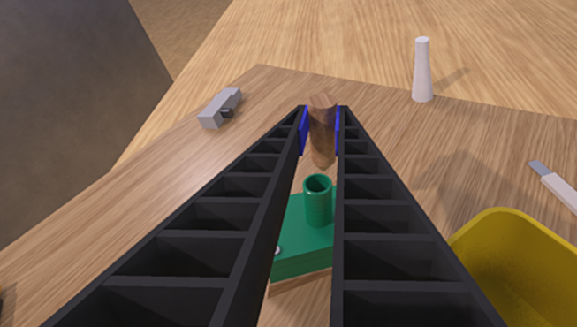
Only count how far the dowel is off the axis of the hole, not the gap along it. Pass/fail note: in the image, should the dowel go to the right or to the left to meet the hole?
To the left
